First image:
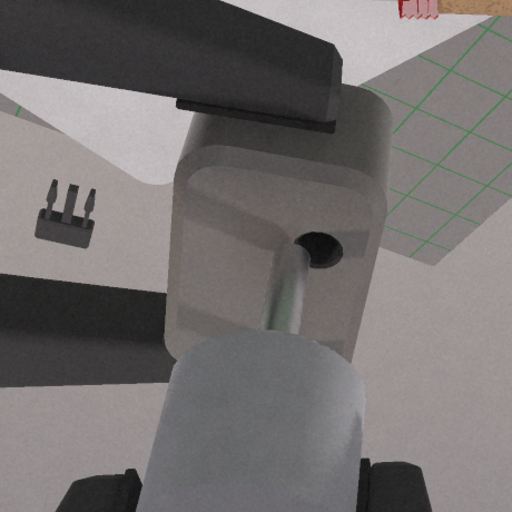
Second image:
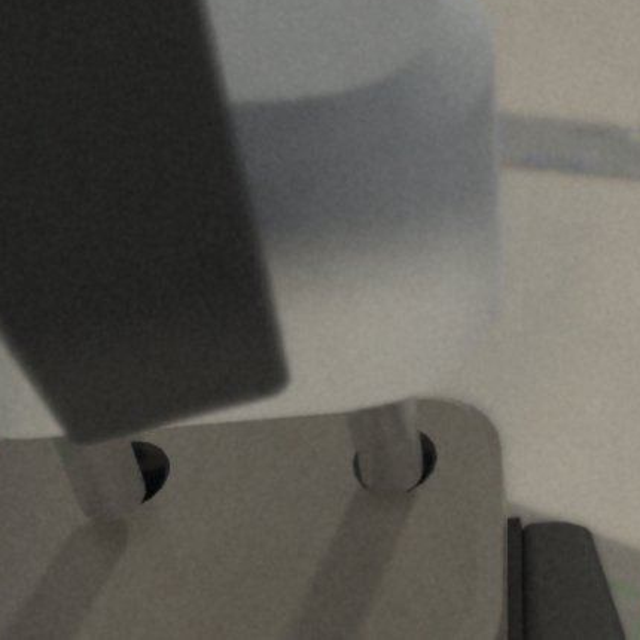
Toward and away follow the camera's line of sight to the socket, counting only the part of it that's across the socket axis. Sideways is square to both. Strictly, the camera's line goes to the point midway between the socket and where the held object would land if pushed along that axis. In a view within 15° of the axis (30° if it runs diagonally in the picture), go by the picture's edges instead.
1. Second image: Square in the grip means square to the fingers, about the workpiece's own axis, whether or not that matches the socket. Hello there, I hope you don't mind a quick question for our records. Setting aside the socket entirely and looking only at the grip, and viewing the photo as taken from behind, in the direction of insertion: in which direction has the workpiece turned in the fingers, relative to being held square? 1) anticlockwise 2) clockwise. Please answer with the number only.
2
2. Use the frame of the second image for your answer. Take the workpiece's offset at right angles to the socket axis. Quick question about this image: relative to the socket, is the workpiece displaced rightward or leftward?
It's displaced leftward.
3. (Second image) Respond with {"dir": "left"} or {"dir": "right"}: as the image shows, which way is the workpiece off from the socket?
{"dir": "left"}
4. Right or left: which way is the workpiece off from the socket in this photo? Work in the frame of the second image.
It's off to the left.
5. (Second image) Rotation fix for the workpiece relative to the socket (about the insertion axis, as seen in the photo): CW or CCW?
CW
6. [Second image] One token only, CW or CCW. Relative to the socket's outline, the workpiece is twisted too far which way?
CCW
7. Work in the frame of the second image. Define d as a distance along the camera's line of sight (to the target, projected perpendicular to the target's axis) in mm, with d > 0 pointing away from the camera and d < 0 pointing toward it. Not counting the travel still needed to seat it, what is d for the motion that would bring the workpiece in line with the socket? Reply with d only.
2.1
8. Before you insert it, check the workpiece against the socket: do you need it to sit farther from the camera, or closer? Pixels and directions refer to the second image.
Farther
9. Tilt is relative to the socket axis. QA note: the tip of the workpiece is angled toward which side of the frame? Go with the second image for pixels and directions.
Left
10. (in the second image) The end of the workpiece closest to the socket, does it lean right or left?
It leans left.
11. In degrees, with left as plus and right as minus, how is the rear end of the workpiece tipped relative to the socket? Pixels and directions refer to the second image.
-2.0°
